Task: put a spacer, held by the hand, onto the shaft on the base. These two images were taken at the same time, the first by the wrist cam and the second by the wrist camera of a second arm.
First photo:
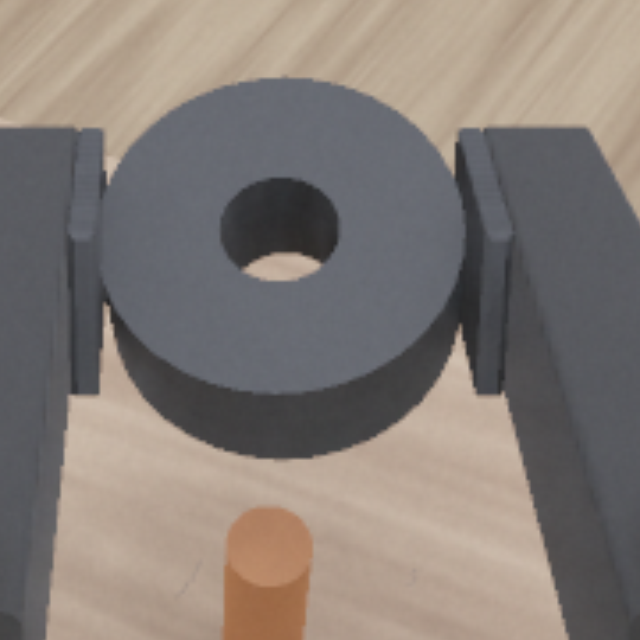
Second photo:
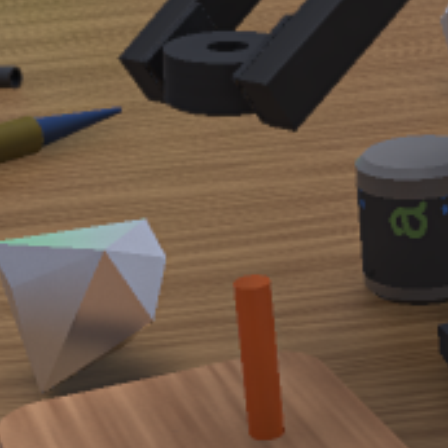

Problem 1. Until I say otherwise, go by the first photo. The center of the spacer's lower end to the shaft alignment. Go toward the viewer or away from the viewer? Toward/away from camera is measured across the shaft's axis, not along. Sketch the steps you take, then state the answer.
The first photo: leading end at [285, 302], shaft at [269, 545]
The second photo: leading end at [229, 97], shaft at [251, 281]
Let g be the gap along the axis, d the offset away from the first photo's camera, and s the offset to the right in the first photo
s ≈ 0.0 mm
In the first photo it looks 14.9 mm out along the axis: 0.42 g + 0.91 d = 14.9
In the second photo it looks 30.9 mm out along the axis: 0.93 g - 0.21 d + 0.3 s = 30.9
Solving: g = 33.4 mm, d = 0.9 mm
Answer: toward

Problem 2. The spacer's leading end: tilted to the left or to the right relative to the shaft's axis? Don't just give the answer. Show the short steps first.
Leading end at [285, 302]
10 mm back along its center line: [278, 218]
If it were straight, that would be at [290, 214]
The difference has a component of 11.6 px to the left
At about 17.16 px/mm, that's 11.6 / 17.16 = 0.7 mm
Its rear end leans asin(0.7 / 10) = 4° that way, so its leading end points to the right
Answer: right
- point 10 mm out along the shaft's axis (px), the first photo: [273, 485]
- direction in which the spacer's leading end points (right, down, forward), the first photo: [0.07, 0.55, 0.84]
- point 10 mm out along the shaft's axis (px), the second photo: [246, 228]
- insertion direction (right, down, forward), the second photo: [0.09, 0.97, 0.24]
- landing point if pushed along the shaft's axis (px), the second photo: [247, 283]
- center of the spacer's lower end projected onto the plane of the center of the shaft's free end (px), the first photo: [269, 534]

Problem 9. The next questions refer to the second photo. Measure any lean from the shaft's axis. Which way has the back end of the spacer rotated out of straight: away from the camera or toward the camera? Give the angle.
Toward the camera, 2°

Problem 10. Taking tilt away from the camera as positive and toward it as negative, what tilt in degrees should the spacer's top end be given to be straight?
+2°
